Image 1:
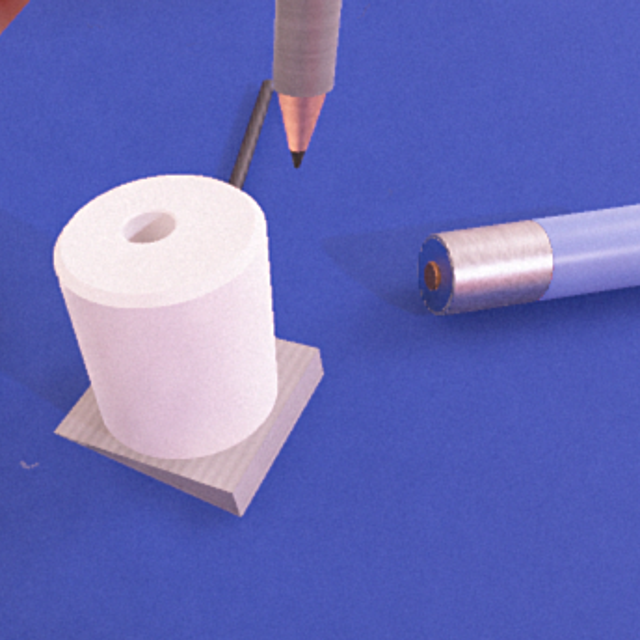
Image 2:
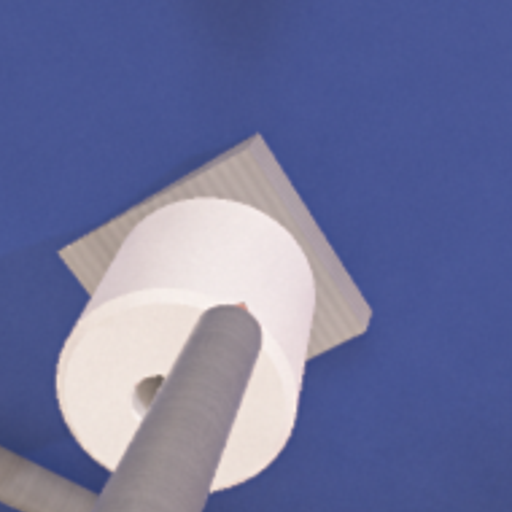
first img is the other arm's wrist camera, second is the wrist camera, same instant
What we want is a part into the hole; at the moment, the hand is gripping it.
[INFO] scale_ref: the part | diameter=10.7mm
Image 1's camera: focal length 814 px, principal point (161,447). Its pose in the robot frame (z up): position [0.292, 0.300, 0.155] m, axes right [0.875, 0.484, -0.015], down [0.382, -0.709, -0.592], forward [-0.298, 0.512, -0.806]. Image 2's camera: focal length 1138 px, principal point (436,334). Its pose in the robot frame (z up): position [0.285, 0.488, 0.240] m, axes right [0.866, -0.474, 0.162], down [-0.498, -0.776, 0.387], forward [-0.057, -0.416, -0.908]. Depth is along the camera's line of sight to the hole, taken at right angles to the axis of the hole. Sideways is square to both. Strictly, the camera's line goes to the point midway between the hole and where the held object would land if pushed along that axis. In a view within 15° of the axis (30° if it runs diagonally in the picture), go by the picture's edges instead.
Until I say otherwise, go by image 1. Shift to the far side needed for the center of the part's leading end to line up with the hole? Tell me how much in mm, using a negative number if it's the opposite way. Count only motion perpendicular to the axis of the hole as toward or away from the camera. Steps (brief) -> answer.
Image 1: leading end at (296,167), hole at (148,225)
Image 2: leading end at (242,305), hole at (162,403)
Let g be the gap along the axis, d the offset away from image 1's camera, and s the offset to the right in image 1
s ≈ 30.0 mm
In image 1 it looks 4.8 mm out along the axis: 0.84 g + 0.54 d - 0.06 s = 4.8
In image 2 it looks 6.6 mm across the axis (right is positive): -0.99 d + 0.13 s = 6.6
Solving: g = 9.6 mm, d = -2.7 mm
Answer: 2.7
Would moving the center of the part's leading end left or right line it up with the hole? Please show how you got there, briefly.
Leading end at (296,167), hole at (148,225)
Gap along the axis ≈ 9.5 mm
Pushed straight in, it lands at (298,210)
Its miss has a component of 150.9 px right
Scale that way ≈ 5.03 px/mm
Offset = 150.9 / 5.03 = 30.0 mm
Answer: left
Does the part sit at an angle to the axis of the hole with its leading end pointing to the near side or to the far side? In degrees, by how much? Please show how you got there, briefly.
If it were straight, the part would be seen about 59° from end-on
It's seen about 64° from end-on
Its rear end leans 64 - 59 = 5° to the far side, so its leading end points to the near side
Answer: near side, 5°
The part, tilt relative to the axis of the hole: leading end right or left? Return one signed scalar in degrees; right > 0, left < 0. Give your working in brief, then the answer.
Leading end at (296,167)
20 mm back along its center line: (304,55)
If it were straight, that would be at (292,60)
The difference has a component of 13.1 px right
At about 5.98 px/mm, that's 13.1 / 5.98 = 2.2 mm
Its rear end leans asin(2.2 / 20) = 6° that way, so its leading end points left
Answer: -6
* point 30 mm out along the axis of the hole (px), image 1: (119,80)
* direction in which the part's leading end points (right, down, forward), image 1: [0.05, 0.71, 0.71]
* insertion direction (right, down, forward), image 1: [0.16, 0.65, 0.75]
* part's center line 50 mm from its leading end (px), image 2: (183,434)
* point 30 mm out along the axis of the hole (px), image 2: (124,501)
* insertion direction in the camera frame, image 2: [-0.02, -0.46, 0.89]
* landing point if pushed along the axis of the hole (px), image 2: (249,281)
